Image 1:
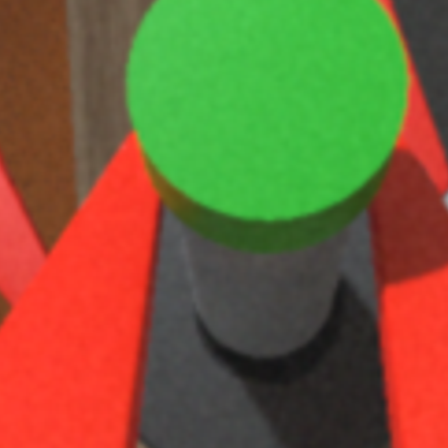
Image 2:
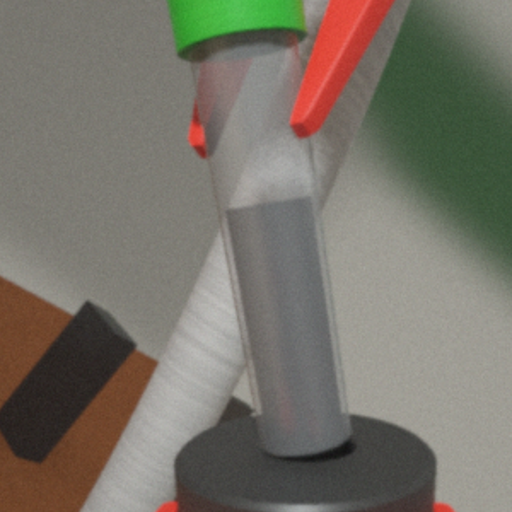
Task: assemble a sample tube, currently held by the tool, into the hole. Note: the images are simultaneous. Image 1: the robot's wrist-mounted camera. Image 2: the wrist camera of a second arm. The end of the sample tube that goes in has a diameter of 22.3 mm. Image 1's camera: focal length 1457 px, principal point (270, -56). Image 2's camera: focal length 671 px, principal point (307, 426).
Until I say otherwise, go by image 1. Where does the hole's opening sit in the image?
(270, 304)
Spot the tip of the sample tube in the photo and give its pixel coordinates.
(263, 284)
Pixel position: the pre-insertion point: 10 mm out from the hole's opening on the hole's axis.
(262, 297)
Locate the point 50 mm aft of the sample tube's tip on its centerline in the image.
(265, 208)
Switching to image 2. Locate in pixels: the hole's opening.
(309, 443)
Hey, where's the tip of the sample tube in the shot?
(306, 441)
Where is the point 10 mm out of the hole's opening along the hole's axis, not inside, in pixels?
(309, 405)
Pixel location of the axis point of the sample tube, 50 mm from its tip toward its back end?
(272, 230)
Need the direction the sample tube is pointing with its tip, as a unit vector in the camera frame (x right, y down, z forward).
[0.15, 0.93, 0.32]
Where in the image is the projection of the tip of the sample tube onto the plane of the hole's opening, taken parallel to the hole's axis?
(306, 447)
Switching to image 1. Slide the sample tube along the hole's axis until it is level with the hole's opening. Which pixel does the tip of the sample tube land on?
(264, 286)
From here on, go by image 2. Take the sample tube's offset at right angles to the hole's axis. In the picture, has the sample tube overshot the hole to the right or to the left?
It has overshot to the left.
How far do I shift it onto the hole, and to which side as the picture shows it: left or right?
0.7 mm to the right
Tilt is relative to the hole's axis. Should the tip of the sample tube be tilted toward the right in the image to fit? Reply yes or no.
no
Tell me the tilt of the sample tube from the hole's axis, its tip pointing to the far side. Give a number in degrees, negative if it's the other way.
-1
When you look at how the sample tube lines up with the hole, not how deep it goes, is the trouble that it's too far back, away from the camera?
No
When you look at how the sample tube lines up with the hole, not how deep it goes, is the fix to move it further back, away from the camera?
Yes
